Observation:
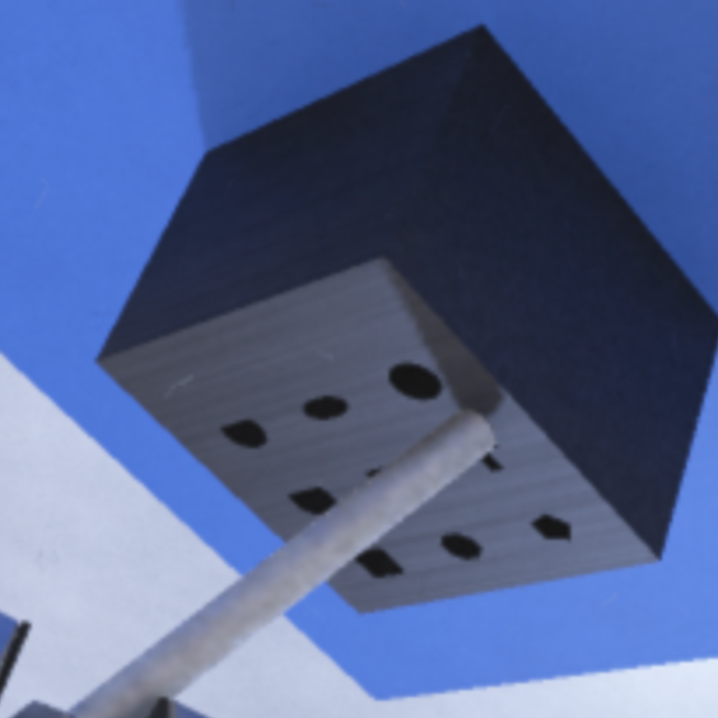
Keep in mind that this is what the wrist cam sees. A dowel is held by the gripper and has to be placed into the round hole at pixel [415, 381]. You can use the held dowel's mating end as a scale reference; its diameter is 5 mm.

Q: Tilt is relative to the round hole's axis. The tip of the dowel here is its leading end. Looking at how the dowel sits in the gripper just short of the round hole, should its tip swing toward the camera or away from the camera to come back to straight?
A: Its tip should swing 4° away from the camera.

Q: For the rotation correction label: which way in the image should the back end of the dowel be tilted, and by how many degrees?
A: Right, 28°

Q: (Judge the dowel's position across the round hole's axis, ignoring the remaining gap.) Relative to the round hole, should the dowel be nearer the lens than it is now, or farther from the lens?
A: Nearer

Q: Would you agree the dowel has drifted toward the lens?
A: No

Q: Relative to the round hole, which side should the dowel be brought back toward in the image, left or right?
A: Left

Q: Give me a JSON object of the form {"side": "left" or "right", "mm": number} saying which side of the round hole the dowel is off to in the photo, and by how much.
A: {"side": "right", "mm": 7.4}

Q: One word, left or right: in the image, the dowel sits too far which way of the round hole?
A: right
